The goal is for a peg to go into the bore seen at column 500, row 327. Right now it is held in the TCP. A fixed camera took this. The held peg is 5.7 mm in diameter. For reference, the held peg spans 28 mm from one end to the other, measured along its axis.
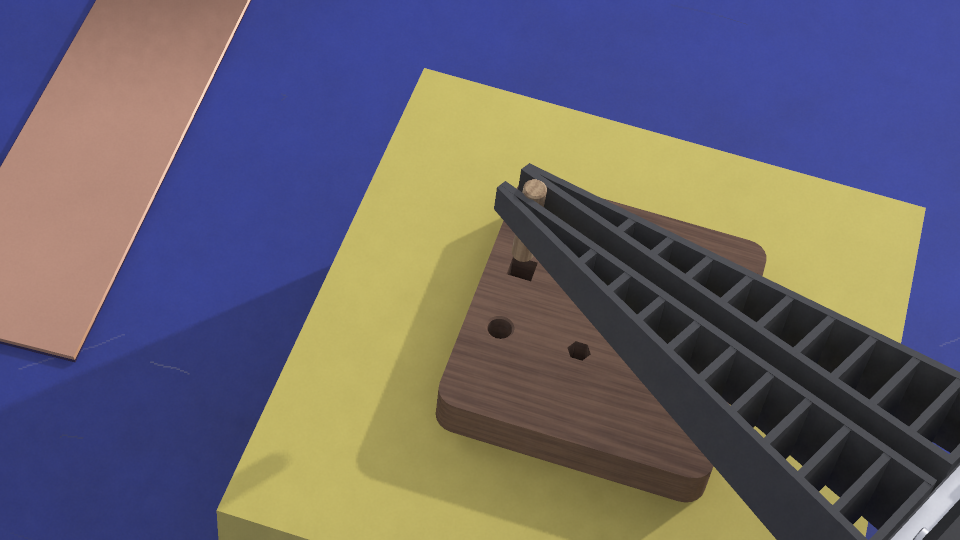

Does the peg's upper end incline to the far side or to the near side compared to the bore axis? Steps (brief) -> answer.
If it were straight, the peg would be seen about 40° from end-on
It's seen about 34° from end-on
Its upper end leans 40 - 34 = 6° to the near side, so its tip points to the far side
So: Near side

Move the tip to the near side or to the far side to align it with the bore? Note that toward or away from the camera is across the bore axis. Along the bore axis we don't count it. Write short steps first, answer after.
Tip at (522, 253), bore at (500, 327)
Gap along the axis ≈ 22.1 mm
Pushed straight in, it lands at (513, 306)
Its miss has a component of 23.1 px to the far side
Scale that way ≈ 3.05 px/mm
Offset = 23.1 / 3.05 = 7.6 mm
So: Near side
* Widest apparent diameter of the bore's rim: 25 px
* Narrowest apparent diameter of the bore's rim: 20 px
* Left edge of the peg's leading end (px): (513, 251)
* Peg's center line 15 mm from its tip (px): (529, 219)
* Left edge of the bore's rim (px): (487, 325)
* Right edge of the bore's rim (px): (512, 329)
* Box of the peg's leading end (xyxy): [513, 245, 532, 261]
